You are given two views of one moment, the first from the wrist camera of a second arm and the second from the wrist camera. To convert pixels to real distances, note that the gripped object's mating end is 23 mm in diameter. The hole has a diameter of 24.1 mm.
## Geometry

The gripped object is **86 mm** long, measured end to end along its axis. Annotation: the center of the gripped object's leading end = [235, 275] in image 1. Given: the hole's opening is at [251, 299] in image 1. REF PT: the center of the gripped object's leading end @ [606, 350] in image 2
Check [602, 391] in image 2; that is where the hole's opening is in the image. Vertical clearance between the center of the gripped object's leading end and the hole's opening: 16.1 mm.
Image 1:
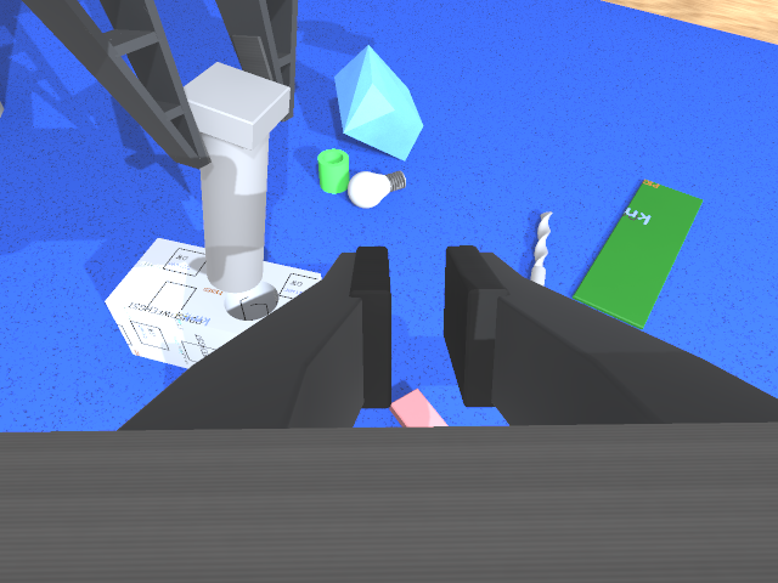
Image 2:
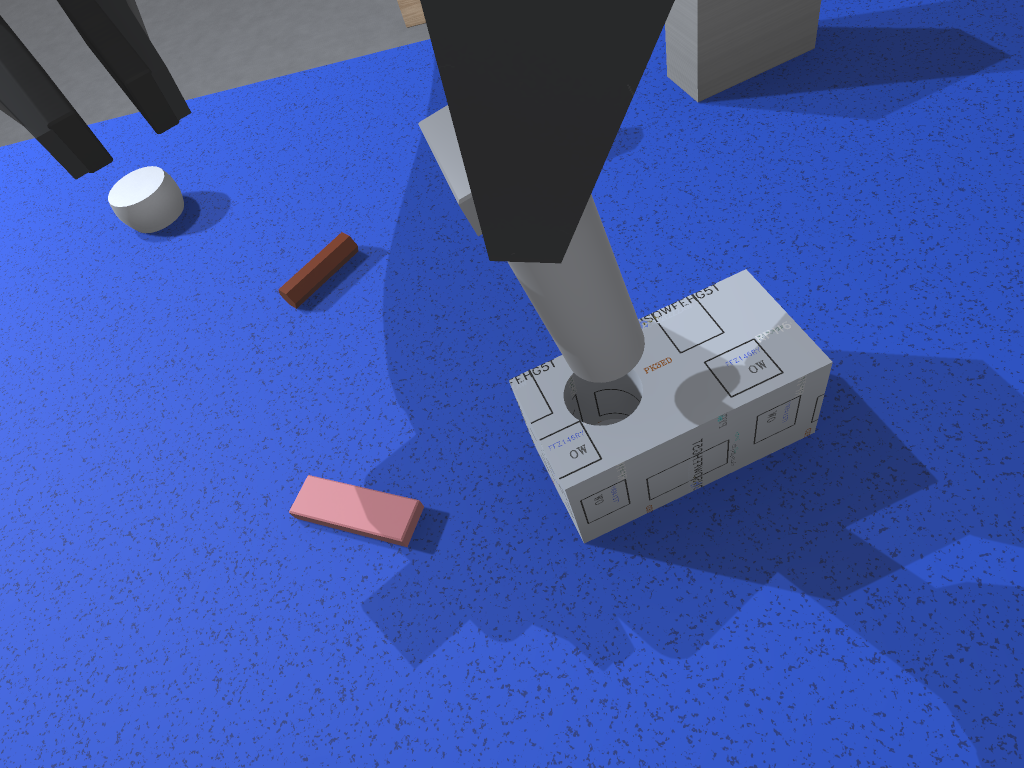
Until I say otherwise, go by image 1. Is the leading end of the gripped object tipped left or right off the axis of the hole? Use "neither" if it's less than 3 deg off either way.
left

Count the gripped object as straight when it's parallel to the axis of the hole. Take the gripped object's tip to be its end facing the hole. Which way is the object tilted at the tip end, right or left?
Left
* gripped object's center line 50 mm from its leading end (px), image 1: [234, 181]
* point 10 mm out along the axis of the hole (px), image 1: [248, 284]
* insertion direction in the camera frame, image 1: [-0.02, 0.67, 0.74]
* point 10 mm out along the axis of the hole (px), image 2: [598, 372]
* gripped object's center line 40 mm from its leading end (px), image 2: [567, 268]
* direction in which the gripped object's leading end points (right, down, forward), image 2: [0.35, 0.45, 0.82]
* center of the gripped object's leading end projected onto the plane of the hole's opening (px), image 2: [612, 381]
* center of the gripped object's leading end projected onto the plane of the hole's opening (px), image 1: [241, 300]
